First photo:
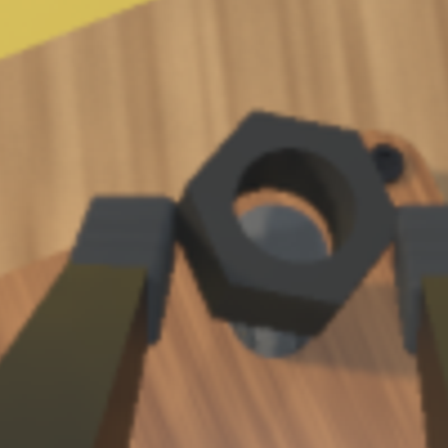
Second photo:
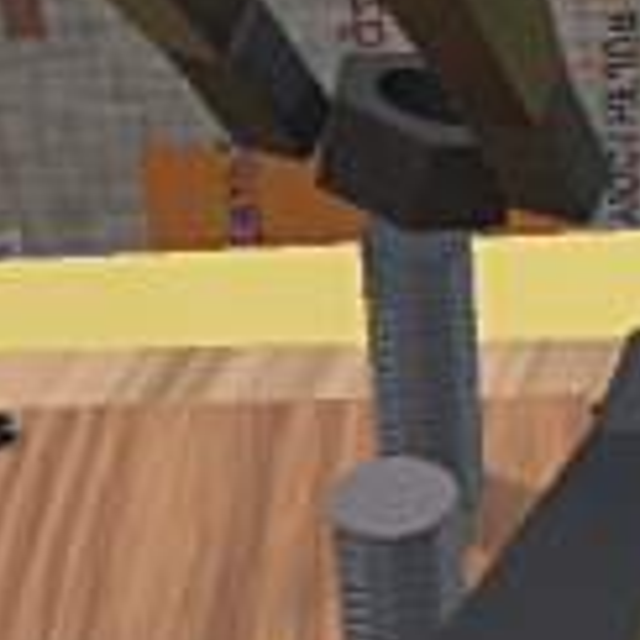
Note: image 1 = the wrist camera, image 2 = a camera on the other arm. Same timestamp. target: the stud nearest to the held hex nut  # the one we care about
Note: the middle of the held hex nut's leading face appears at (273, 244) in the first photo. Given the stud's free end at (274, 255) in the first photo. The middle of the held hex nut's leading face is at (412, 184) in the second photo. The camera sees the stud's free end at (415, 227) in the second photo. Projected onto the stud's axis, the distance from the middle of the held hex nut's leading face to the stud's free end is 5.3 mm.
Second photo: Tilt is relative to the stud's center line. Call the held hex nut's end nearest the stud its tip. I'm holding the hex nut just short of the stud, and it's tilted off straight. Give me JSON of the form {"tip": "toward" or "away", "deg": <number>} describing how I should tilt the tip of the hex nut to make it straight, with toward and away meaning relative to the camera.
{"tip": "away", "deg": 4}

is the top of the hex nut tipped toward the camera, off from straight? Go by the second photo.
no

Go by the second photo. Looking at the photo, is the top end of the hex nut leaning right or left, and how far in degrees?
Right, 16°

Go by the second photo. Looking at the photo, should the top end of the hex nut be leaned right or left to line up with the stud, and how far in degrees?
Left, 16°
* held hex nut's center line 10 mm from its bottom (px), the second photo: (434, 98)
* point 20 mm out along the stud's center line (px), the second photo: (404, 57)
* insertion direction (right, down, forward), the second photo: [-0.06, 0.82, 0.57]
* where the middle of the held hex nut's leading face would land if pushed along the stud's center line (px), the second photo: (415, 227)
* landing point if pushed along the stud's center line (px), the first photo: (273, 255)

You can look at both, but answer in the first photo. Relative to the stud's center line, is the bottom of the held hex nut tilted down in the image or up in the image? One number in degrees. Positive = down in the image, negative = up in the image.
+11

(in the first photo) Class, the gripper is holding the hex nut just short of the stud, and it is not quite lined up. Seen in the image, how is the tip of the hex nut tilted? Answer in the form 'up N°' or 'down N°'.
down 11°
